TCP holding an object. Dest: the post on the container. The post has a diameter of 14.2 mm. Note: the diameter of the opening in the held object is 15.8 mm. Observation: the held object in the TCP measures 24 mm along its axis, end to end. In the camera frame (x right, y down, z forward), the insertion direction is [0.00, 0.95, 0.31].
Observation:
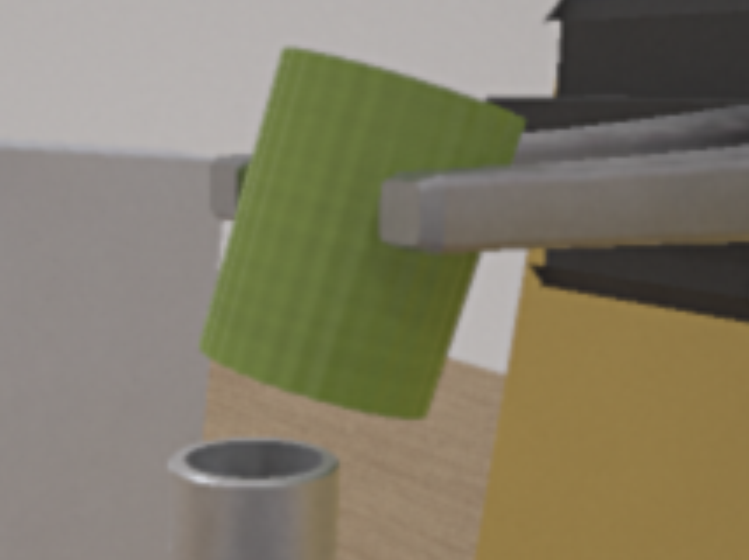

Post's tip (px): (254, 458)
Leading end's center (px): (313, 379)
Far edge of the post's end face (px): (256, 436)
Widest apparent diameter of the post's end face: 171 px
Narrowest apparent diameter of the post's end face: 47 px
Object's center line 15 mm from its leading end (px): (367, 203)
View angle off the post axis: 74°
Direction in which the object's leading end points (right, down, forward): [-0.28, 0.93, 0.26]
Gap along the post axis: 6.0 mm
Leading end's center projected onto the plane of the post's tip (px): (312, 448)
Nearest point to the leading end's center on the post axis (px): (254, 388)
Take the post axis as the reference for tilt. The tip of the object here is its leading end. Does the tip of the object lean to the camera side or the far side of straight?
It leans to the camera side, by 3°.
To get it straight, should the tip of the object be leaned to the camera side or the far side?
Lean it 3° to the far side.
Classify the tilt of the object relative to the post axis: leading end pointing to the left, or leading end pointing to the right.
Left
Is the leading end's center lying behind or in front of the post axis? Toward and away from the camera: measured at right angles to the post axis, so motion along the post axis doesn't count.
Behind
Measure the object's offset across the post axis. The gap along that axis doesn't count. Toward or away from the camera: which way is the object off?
Away from the camera
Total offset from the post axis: 5.9 mm
